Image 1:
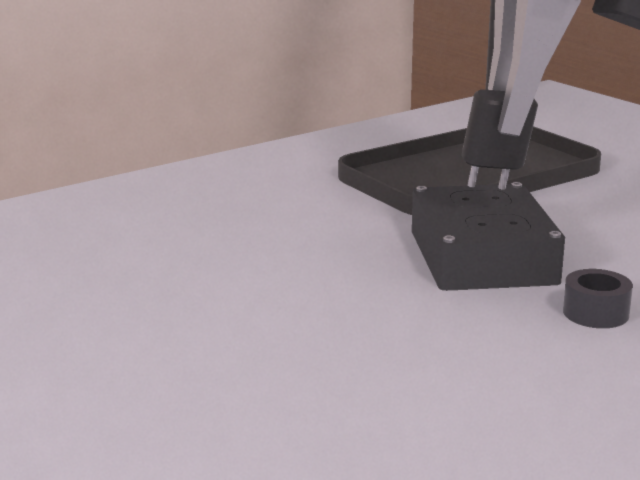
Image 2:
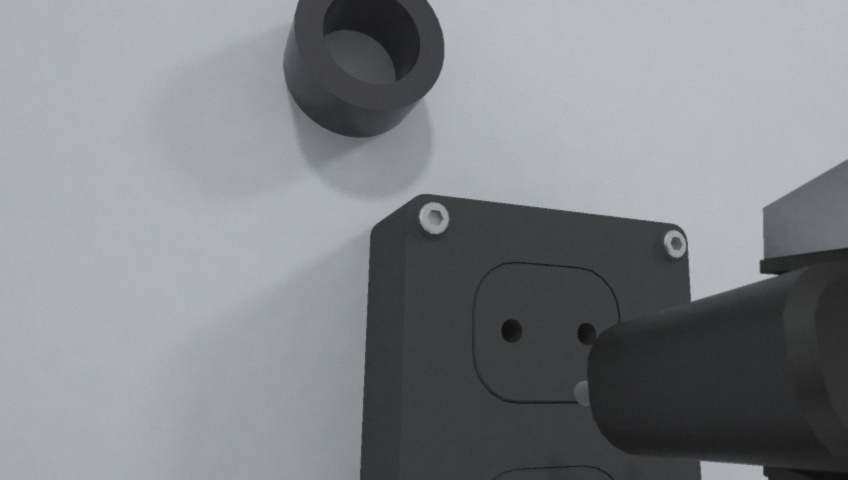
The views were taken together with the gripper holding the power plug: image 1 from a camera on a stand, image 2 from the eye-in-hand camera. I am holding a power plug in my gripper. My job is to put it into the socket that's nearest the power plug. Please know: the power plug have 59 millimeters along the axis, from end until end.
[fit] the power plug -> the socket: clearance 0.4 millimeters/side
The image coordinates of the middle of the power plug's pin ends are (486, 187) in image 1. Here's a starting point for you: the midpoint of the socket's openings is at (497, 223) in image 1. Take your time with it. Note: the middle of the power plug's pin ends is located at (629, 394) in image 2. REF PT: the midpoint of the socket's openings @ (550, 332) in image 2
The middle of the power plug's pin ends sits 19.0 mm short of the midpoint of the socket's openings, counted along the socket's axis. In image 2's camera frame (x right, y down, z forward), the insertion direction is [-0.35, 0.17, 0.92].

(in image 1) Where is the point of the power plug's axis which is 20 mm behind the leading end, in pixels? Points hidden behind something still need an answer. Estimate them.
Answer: (493, 157)

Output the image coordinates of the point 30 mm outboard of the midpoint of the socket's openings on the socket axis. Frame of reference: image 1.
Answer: (500, 176)

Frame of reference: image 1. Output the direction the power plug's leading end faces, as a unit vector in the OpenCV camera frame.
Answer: [-0.13, 0.87, 0.48]

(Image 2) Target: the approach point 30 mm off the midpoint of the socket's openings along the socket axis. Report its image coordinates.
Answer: (644, 328)

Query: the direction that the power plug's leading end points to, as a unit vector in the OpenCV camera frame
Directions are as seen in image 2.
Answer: [-0.23, 0.29, 0.93]

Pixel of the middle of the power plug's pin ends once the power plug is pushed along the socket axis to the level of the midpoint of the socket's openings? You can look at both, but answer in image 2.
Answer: (571, 387)

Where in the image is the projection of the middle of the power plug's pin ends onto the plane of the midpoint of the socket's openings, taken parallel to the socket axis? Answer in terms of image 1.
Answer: (484, 216)

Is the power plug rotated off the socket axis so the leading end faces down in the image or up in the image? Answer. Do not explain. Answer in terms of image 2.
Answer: Down

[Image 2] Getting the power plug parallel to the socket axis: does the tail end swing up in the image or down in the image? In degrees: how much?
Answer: 7 deg down

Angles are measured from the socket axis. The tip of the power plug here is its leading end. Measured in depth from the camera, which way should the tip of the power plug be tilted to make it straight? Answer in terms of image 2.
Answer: Toward the camera

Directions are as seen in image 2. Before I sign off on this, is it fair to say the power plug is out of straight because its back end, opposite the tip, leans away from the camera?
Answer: No

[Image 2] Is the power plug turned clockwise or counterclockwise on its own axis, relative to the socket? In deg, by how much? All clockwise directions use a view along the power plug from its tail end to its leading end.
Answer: 0 deg

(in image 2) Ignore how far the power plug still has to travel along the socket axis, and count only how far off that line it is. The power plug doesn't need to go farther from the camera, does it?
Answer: No, it doesn't.

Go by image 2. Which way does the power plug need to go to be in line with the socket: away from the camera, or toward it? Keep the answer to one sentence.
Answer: It needs to go toward the camera.
